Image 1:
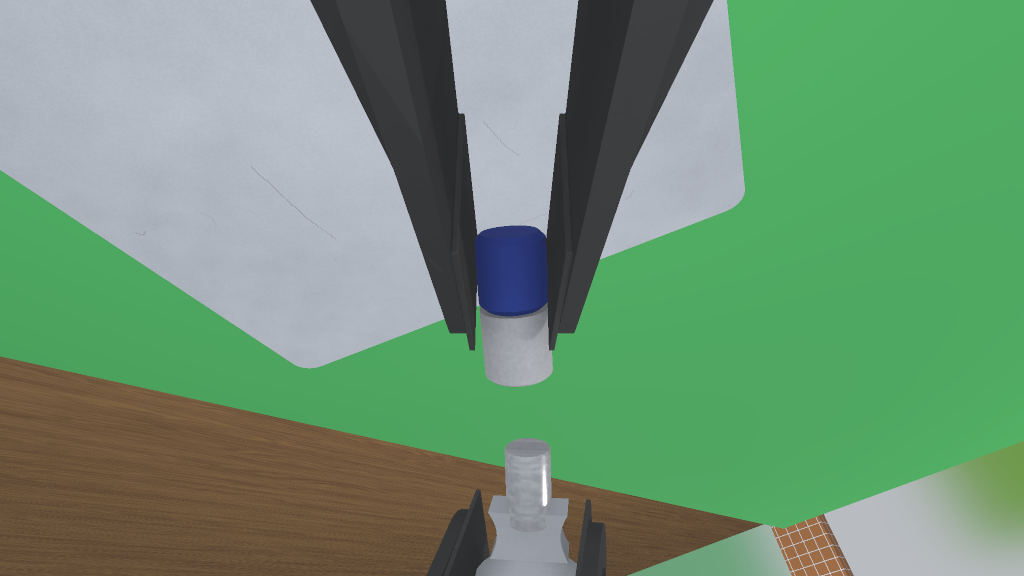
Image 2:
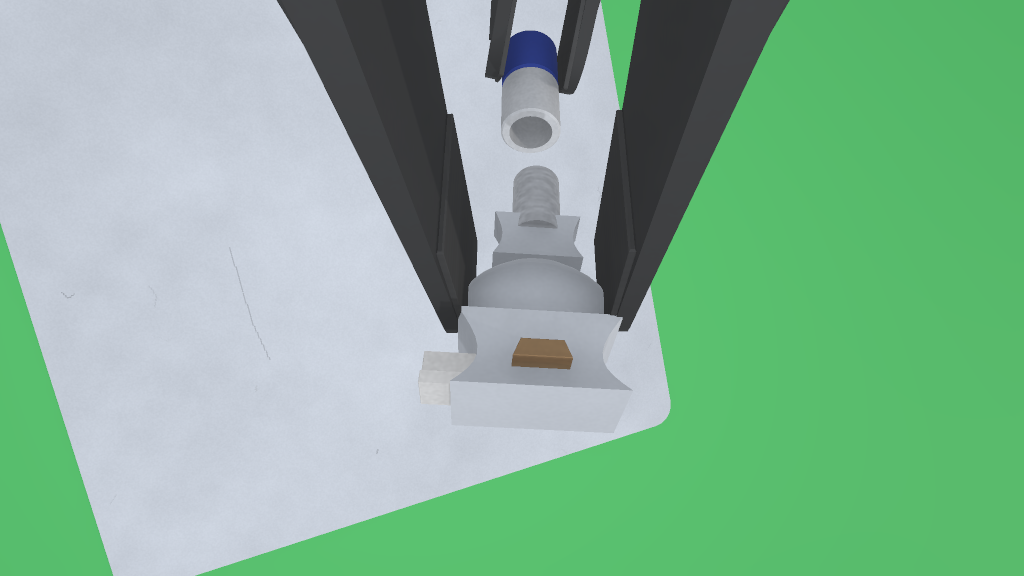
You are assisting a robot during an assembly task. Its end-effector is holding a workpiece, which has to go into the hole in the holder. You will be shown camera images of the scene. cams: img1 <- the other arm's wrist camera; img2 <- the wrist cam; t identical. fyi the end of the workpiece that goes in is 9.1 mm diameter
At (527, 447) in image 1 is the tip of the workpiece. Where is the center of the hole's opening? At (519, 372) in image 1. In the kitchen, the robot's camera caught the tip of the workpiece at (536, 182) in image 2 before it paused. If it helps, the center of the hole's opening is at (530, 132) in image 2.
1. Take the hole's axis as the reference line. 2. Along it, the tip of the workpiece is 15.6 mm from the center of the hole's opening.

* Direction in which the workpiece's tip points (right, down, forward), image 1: [-0.03, -0.99, -0.17]
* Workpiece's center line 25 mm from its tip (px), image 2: (536, 277)
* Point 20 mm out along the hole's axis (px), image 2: (531, 204)
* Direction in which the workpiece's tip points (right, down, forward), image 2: [0.02, -0.77, 0.63]
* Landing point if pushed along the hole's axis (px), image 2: (535, 127)
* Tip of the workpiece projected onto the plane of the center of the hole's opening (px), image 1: (522, 375)
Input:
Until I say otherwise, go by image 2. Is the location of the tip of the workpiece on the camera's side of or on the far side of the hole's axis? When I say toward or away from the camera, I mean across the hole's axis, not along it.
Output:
Camera's side
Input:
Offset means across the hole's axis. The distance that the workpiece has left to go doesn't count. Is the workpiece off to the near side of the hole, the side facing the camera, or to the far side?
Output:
near
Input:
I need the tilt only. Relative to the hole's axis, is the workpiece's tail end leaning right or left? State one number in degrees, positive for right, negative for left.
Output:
-1
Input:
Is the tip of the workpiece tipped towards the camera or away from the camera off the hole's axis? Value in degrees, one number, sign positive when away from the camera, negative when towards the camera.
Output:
+8
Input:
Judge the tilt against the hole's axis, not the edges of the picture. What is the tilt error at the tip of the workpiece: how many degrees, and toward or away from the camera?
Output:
8° away from the camera
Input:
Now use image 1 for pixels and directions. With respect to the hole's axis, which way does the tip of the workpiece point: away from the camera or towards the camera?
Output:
Away
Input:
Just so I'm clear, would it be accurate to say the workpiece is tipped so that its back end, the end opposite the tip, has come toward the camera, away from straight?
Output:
Yes
